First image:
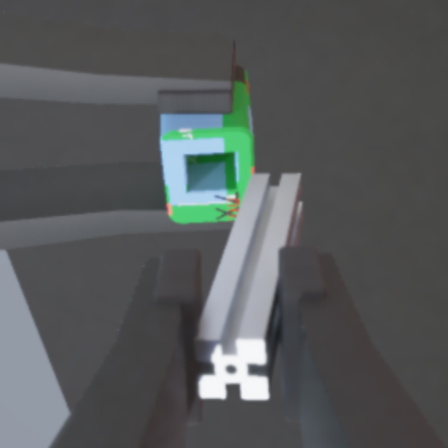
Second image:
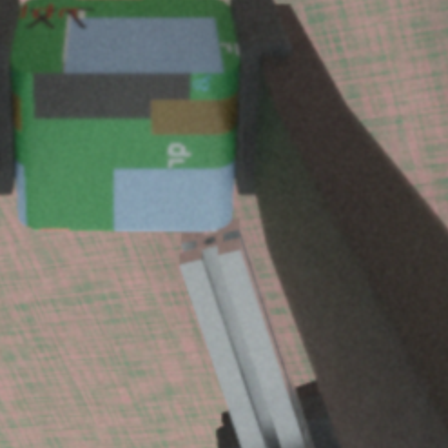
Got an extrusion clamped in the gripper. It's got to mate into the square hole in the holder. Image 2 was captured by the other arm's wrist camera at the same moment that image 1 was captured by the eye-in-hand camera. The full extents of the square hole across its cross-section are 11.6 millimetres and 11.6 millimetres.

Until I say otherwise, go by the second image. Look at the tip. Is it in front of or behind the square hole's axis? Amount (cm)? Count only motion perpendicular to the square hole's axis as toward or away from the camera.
1.42 cm behind
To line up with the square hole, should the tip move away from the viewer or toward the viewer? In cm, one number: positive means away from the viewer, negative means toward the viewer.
-1.42
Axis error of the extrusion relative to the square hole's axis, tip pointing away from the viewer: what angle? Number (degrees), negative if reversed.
10
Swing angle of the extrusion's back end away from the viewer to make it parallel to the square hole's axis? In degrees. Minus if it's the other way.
10
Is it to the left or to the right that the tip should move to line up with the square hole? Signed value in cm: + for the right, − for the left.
-1.11
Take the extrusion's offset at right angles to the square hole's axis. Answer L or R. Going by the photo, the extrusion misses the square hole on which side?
R
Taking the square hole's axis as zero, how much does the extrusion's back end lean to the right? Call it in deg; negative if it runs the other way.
19
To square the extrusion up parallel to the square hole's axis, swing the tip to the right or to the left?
Right
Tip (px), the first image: (277, 196)
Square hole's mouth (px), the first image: (211, 173)
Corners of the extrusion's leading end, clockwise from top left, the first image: (251, 174), (300, 173), (303, 218), (255, 218)
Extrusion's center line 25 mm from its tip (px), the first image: (261, 255)
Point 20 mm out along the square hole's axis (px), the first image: (213, 235)
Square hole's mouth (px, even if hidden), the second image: (137, 183)
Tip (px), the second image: (209, 240)
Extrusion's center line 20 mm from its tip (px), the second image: (245, 347)
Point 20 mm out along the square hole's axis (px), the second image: (137, 293)
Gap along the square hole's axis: 2.16 cm
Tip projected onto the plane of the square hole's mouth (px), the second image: (214, 128)
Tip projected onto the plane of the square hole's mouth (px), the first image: (269, 129)
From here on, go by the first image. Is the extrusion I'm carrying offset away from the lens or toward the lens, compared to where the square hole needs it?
It's offset toward the lens.
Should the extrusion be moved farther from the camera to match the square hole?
Yes
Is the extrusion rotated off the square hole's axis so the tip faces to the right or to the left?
Right
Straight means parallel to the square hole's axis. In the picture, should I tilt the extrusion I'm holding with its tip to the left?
Yes
